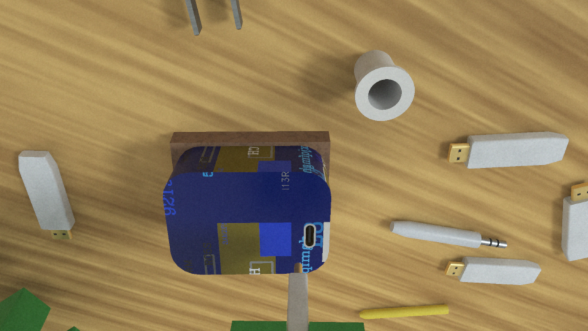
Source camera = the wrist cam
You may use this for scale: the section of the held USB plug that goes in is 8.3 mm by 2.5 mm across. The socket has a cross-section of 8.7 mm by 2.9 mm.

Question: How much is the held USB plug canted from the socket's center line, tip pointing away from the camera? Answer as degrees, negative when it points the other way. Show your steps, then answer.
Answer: If it were straight, the held USB plug would be seen about 39° from end-on
It's seen about 39° from end-on
Its rear end leans 39 - 39 = 0°
=> 0

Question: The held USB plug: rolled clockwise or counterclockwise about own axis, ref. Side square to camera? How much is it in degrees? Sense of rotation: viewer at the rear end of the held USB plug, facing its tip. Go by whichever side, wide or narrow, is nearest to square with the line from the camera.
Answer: 0 degrees

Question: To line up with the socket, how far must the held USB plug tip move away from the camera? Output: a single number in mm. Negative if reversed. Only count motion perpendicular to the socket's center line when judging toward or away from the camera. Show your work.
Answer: Tip at (298, 272), socket at (309, 235)
Gap along the axis ≈ 15.7 mm
Pushed straight in, it lands at (296, 243)
Its miss has a component of 6.1 px farther from the camera
Scale that way ≈ 2.42 px/mm
Offset = 6.1 / 2.42 = 2.5 mm
=> -2.5

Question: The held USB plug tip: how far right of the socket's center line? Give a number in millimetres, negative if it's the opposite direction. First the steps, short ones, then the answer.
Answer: Tip at (298, 272), socket at (309, 235)
Gap along the axis ≈ 15.7 mm
Pushed straight in, it lands at (296, 243)
Its miss has a component of 13.6 px left
Scale that way ≈ 2.92 px/mm
Offset = 13.6 / 2.92 = 4.7 mm
=> -4.7

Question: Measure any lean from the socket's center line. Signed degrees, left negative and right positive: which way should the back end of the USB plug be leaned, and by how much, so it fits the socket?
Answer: +2°
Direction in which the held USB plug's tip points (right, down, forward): [0.01, -0.43, 0.90]
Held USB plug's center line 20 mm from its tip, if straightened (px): (300, 321)
